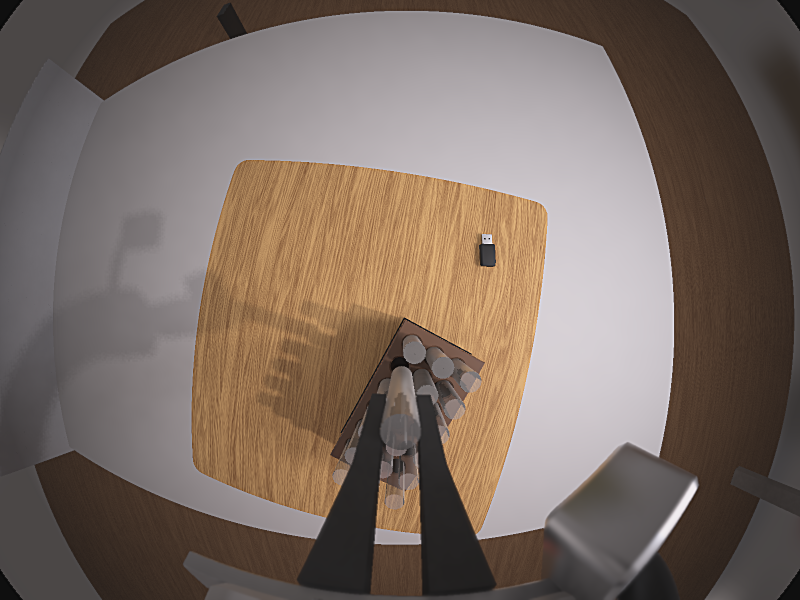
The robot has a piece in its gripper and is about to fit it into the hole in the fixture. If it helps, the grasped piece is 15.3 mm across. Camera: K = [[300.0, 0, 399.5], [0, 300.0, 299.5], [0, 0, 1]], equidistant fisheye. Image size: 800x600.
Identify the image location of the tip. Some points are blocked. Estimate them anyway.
x=401, y=376
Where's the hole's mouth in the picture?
x=399, y=366
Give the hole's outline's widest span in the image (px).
18 px
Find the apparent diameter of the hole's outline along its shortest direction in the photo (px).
18 px
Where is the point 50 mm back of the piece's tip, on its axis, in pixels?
x=401, y=393
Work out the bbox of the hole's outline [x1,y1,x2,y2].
[390, 357, 408, 375]
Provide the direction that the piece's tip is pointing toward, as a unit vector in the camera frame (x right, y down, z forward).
[0.01, 0.05, 1.00]
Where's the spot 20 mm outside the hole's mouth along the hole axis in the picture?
x=399, y=370
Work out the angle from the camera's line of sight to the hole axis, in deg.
10°
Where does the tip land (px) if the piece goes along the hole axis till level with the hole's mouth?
x=401, y=366
